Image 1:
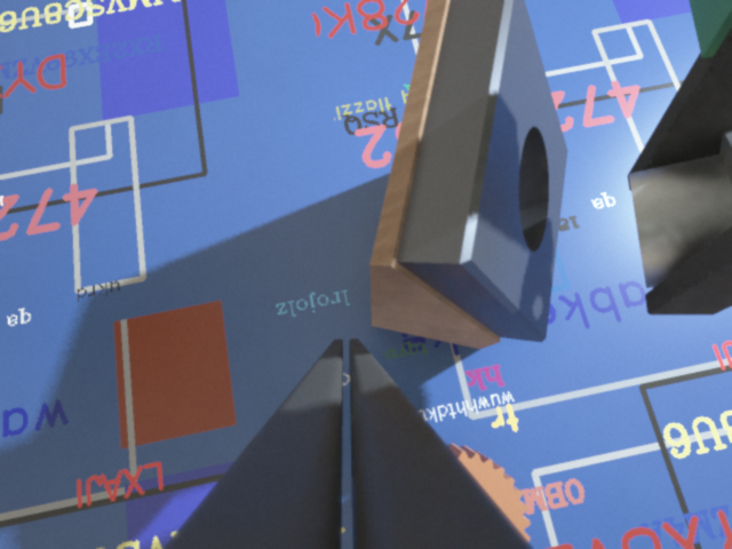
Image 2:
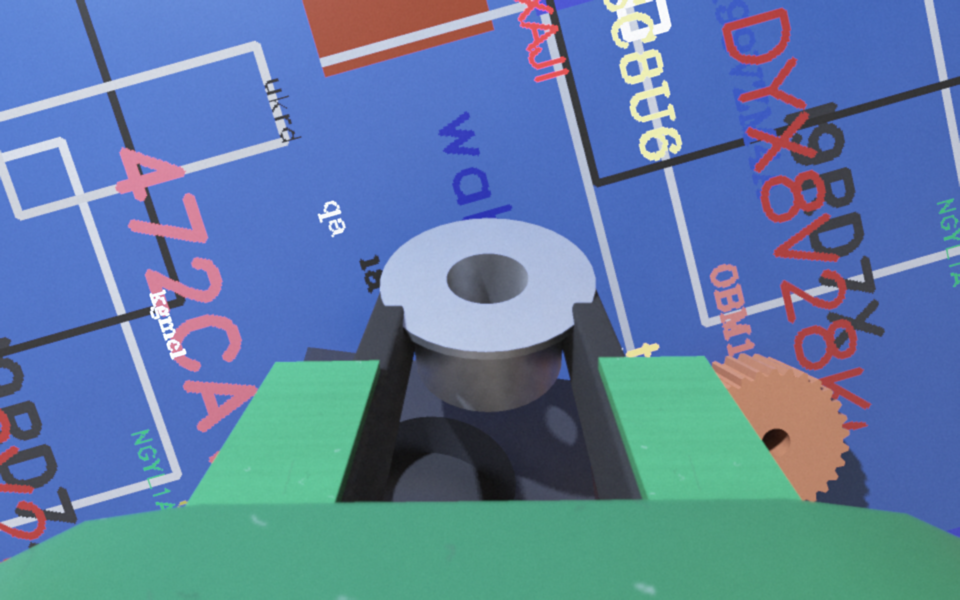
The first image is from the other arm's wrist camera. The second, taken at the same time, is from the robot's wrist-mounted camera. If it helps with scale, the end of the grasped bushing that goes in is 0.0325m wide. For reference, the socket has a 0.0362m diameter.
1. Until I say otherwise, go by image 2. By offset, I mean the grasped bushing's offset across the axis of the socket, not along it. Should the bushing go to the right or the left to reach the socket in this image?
The left
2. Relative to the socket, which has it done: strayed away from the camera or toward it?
away
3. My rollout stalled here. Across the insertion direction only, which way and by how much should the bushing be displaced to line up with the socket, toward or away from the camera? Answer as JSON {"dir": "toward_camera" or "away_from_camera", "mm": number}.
{"dir": "toward_camera", "mm": 14.4}
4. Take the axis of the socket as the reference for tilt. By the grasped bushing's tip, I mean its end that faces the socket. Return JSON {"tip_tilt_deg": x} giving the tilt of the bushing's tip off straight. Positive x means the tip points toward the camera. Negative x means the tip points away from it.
{"tip_tilt_deg": -3}
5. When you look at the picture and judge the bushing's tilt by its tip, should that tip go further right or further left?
The tip should go further left.
